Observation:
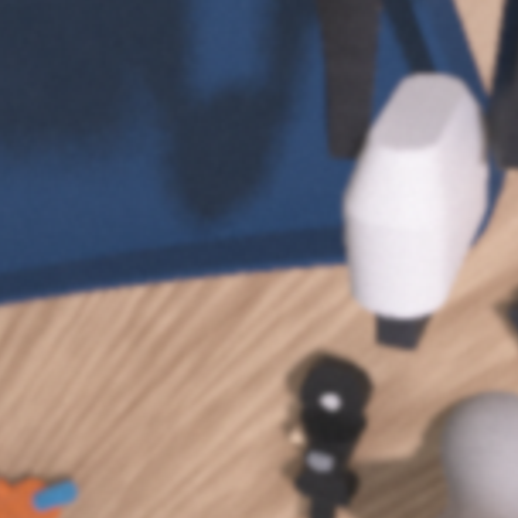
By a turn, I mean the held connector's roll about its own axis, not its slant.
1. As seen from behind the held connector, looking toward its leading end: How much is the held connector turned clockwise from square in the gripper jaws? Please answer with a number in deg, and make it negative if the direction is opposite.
21.4
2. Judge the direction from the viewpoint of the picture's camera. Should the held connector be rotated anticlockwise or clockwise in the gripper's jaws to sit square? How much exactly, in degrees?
anticlockwise, 21.4°
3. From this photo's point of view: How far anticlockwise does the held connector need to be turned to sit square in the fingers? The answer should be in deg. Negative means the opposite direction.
21.4
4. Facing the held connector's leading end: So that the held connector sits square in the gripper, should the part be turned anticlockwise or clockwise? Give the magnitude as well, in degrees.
clockwise, 21.4°
